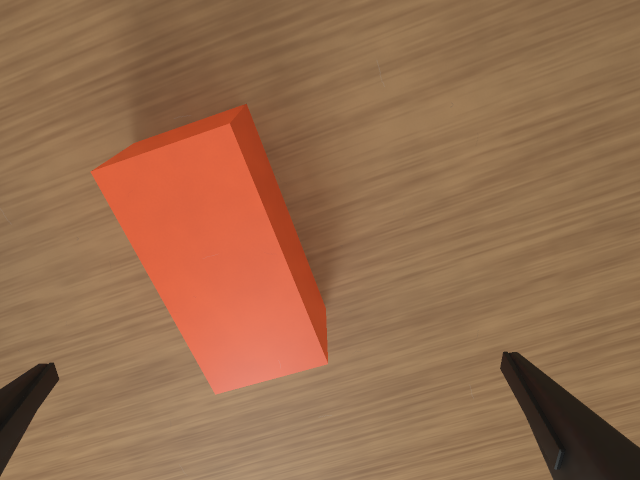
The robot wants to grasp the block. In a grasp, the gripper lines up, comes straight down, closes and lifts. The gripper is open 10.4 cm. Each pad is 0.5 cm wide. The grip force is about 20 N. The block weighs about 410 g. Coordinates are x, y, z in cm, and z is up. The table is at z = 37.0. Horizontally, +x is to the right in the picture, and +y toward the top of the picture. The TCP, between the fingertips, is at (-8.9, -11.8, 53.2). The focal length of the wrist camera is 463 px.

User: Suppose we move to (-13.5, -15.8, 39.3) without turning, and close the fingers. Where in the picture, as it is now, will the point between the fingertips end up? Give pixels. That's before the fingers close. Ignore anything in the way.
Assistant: (214, 253)

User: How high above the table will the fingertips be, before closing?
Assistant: 2.3 cm

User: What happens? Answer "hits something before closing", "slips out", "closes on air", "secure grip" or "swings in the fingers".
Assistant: secure grip

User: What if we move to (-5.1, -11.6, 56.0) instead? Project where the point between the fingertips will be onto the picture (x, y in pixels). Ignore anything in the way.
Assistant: (485, 461)

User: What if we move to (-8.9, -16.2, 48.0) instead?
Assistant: (293, 366)
